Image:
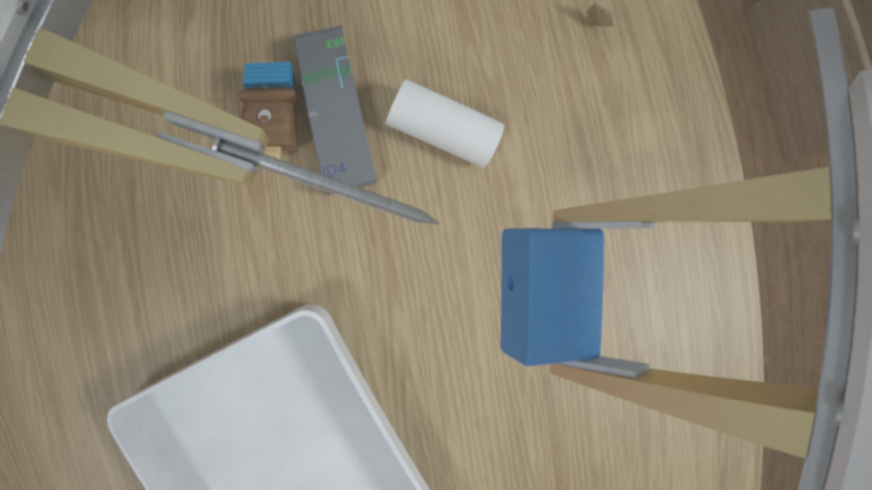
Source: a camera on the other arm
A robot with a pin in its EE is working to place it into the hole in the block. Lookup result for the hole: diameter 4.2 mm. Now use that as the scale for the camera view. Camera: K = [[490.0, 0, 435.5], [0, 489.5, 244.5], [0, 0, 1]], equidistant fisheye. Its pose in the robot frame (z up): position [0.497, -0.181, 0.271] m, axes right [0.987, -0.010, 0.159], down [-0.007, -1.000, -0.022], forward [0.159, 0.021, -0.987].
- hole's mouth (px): x=510, y=283
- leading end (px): x=439, y=223
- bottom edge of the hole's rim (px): x=510, y=290
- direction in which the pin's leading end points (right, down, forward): [0.92, 0.32, 0.23]
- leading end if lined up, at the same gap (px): x=439, y=285
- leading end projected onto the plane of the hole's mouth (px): x=510, y=224
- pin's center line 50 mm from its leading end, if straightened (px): x=240, y=223
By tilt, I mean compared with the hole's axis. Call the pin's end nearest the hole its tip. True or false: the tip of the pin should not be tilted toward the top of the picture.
False
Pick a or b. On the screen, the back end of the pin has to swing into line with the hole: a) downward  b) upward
a
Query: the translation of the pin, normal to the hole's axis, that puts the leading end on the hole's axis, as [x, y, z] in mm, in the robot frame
[0.0, -15.8, -0.1]
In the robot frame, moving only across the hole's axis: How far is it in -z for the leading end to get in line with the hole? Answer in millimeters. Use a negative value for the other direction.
0.1
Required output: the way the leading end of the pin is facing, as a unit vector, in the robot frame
[0.94, -0.33, -0.08]
